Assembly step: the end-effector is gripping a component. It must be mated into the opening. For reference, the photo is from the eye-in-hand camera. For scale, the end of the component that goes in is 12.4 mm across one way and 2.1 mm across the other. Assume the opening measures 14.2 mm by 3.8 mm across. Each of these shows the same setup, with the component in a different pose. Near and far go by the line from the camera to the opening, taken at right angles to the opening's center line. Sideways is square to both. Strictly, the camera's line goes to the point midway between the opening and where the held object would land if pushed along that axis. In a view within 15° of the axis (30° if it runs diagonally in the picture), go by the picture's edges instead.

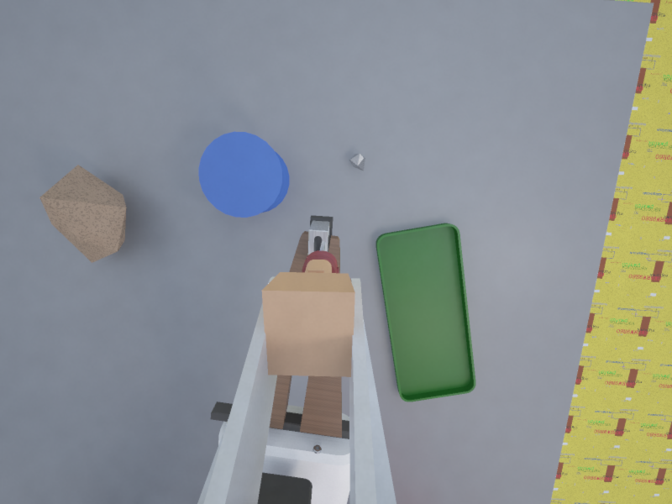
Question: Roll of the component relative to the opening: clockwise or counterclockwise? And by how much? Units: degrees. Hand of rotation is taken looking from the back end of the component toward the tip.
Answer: counterclockwise, 3°
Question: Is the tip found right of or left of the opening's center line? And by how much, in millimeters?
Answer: right, 3.2 mm
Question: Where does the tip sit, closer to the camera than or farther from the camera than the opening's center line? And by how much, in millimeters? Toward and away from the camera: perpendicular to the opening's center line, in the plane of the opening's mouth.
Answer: closer, 2.0 mm
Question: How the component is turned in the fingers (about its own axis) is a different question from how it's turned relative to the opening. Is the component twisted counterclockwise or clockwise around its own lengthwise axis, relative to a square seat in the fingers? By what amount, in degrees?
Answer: 0°
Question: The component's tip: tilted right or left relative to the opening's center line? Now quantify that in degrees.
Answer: 0°
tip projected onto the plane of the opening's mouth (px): (324, 247)

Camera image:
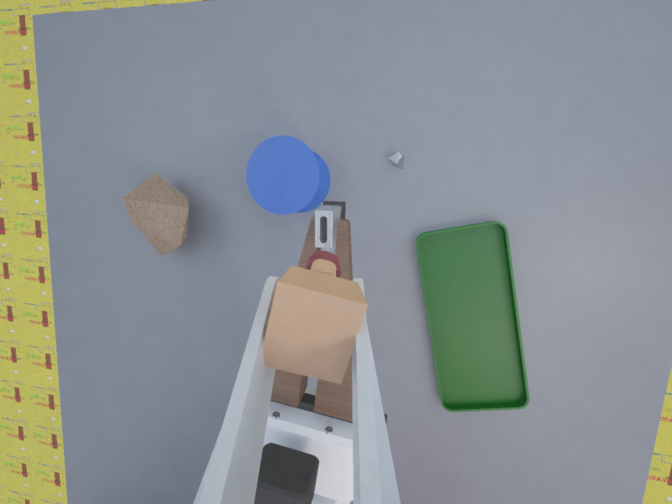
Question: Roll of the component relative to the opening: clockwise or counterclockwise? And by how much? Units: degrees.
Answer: clockwise, 14°
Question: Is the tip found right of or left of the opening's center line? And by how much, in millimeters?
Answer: right, 5.8 mm
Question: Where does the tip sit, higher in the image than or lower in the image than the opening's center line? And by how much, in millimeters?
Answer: lower, 6.8 mm
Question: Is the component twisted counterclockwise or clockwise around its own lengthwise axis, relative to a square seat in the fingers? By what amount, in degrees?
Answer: clockwise, 14°
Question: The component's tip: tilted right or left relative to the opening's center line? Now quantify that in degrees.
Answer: left, 11°
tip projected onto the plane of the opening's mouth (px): (334, 243)

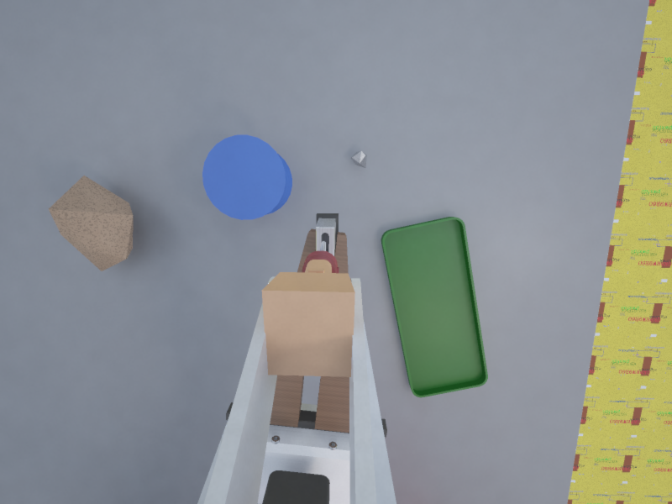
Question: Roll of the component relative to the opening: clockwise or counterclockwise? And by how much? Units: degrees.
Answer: 0°
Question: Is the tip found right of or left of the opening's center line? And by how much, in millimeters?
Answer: 0.0 mm
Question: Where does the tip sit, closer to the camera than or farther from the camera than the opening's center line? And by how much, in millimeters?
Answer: 0.0 mm
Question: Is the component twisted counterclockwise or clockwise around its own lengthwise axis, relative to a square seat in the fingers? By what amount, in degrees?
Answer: 0°
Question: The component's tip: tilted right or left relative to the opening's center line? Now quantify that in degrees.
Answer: 0°
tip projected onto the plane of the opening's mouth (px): (325, 246)

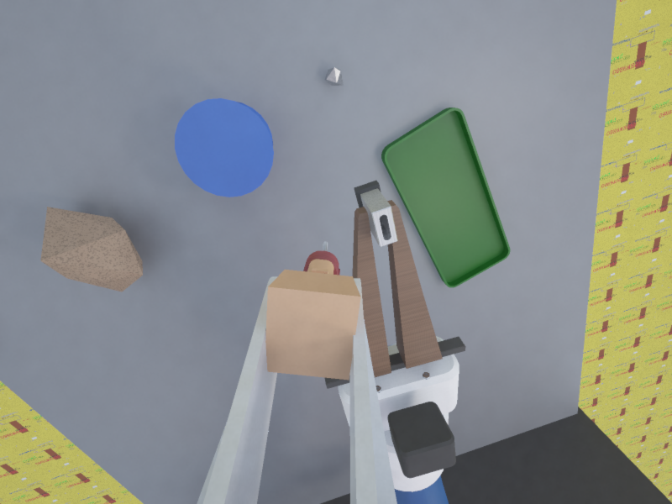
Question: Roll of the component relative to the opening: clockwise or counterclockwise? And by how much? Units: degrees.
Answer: clockwise, 23°
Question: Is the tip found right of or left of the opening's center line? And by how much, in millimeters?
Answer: left, 30.0 mm
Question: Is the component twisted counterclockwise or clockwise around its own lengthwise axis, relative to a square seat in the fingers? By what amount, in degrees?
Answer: clockwise, 5°
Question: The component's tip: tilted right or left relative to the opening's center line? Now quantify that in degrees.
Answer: right, 4°
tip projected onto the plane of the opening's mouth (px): (323, 250)

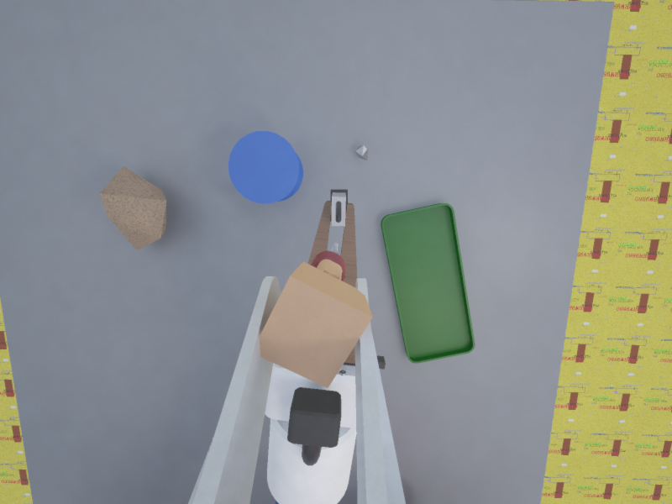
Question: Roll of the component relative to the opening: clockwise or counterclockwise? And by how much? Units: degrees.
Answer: clockwise, 26°
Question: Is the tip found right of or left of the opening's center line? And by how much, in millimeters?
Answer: left, 2.5 mm
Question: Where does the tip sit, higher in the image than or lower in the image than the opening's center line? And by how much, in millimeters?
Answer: lower, 6.5 mm
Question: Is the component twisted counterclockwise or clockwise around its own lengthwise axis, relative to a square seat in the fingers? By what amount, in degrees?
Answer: clockwise, 26°
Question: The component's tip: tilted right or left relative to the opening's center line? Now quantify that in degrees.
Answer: right, 3°
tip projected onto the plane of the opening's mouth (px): (334, 221)

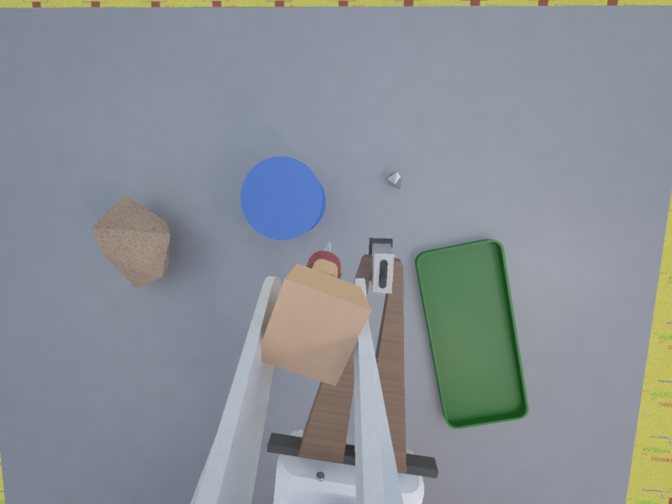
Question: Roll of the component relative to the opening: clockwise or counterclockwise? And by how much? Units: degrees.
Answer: clockwise, 20°
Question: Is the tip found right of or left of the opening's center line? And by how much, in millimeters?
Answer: left, 26.8 mm
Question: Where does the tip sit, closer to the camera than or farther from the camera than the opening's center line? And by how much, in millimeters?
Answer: closer, 9.5 mm
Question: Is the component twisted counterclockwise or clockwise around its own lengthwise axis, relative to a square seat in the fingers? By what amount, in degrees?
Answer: clockwise, 20°
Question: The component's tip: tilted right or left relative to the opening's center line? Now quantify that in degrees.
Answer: left, 3°
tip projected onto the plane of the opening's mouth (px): (326, 252)

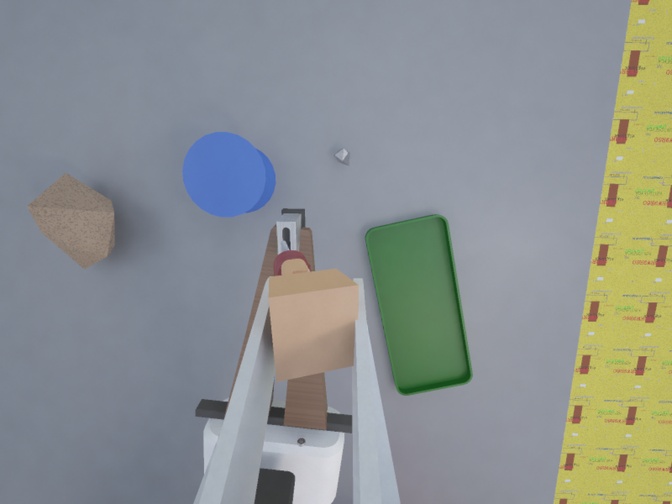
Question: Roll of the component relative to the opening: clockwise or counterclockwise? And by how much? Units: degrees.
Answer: counterclockwise, 2°
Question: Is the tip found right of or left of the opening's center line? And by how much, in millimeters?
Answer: right, 1.8 mm
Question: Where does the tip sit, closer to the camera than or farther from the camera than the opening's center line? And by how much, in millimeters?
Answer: farther, 1.1 mm
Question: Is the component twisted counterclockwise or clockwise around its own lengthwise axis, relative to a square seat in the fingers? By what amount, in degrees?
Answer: counterclockwise, 2°
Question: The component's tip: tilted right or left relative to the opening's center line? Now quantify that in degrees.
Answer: left, 15°
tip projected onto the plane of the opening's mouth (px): (288, 245)

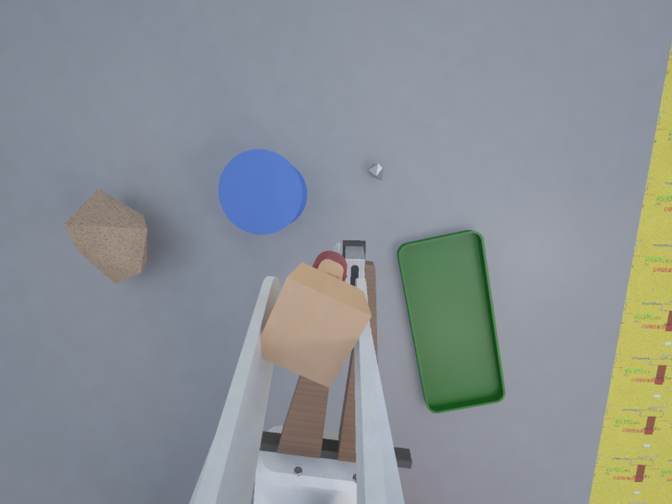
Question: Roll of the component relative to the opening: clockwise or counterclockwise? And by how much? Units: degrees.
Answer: clockwise, 24°
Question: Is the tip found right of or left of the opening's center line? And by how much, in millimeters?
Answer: left, 10.0 mm
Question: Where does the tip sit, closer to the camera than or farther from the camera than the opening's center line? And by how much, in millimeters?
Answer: closer, 12.4 mm
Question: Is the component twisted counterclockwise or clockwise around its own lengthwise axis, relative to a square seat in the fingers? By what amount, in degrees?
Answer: clockwise, 24°
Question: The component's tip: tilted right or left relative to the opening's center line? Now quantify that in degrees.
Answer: right, 3°
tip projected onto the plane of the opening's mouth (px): (333, 253)
